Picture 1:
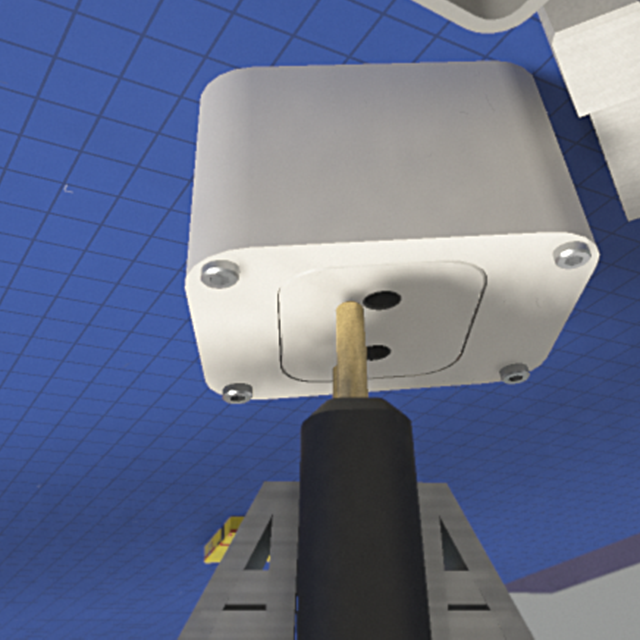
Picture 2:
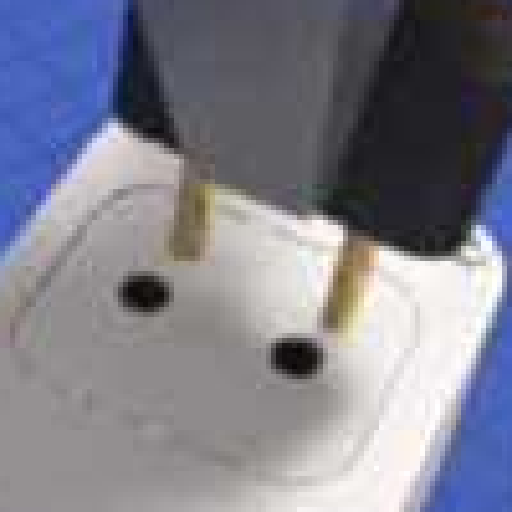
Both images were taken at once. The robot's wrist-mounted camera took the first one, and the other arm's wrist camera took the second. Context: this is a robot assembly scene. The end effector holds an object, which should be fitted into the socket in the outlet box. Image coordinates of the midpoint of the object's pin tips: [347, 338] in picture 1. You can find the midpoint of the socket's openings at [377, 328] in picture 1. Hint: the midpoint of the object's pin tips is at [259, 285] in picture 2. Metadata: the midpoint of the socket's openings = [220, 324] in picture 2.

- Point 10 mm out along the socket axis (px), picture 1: [384, 387]
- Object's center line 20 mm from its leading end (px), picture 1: [351, 468]
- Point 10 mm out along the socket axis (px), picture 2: [227, 266]
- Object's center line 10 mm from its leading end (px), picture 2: [276, 224]
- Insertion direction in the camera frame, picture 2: [-0.09, 0.64, 0.77]
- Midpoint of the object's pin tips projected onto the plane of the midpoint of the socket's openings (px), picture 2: [257, 299]
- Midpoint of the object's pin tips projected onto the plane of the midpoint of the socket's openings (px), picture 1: [346, 324]

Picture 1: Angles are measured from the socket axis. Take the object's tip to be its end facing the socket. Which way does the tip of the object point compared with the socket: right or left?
Right

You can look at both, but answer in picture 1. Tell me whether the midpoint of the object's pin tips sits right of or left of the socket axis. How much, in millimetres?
5.2 mm left

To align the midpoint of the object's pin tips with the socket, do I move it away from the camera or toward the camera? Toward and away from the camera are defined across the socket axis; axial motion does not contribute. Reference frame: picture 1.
Away

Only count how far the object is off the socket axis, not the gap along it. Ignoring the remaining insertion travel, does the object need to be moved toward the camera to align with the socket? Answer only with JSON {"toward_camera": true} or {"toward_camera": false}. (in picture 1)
{"toward_camera": false}

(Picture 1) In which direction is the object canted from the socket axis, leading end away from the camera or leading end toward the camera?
Away

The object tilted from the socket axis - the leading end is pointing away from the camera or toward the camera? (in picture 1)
Away

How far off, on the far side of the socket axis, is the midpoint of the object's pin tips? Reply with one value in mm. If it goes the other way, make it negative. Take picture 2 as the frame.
4.5

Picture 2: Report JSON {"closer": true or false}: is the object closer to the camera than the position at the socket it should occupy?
{"closer": false}
